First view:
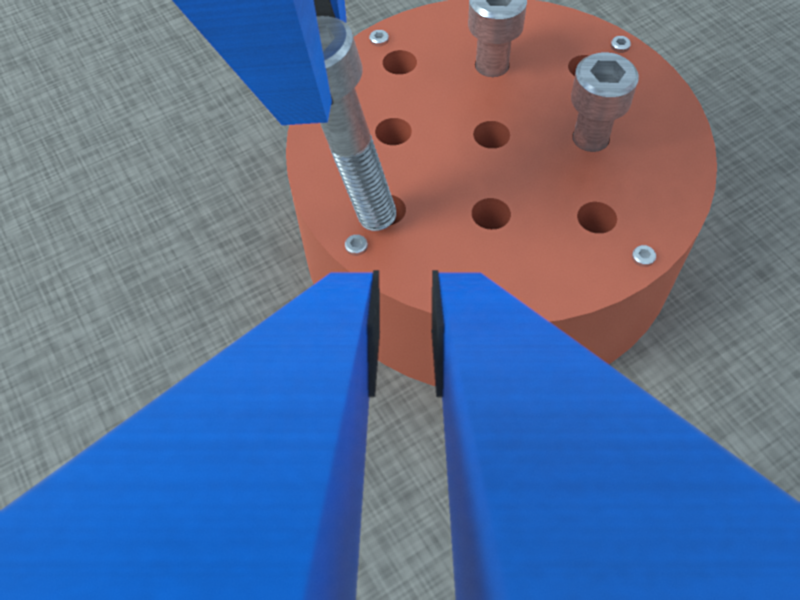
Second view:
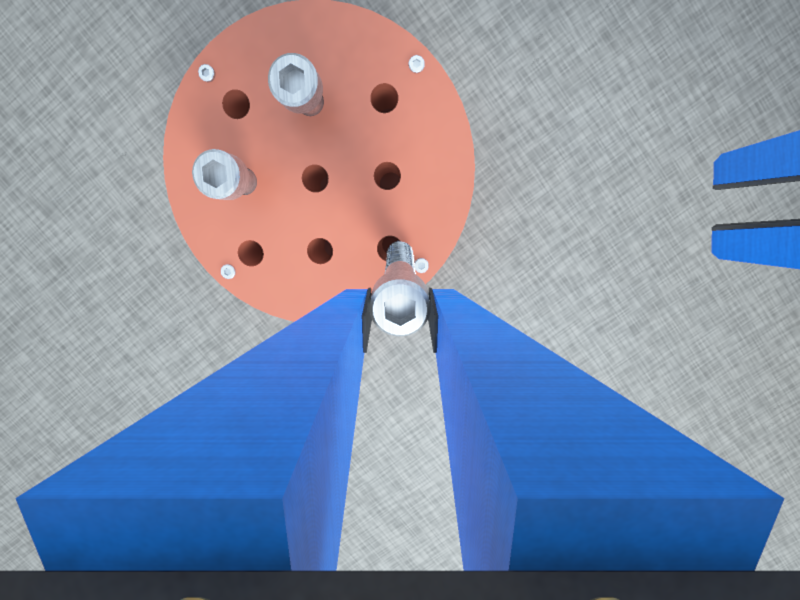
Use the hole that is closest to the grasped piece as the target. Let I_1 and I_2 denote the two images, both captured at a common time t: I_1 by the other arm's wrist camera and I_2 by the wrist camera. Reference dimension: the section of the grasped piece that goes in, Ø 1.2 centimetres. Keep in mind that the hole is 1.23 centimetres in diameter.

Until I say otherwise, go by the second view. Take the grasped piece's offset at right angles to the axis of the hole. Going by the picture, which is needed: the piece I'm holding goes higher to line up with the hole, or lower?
higher
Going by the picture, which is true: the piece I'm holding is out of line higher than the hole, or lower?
lower
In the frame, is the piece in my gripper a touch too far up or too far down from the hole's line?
down
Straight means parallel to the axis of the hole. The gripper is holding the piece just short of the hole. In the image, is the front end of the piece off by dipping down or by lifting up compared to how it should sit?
up
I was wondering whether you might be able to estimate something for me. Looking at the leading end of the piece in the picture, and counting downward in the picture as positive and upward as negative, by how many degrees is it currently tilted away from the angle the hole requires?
-10°
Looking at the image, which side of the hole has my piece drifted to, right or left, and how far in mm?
Right, 4.7 mm
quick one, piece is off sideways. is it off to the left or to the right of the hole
to the right
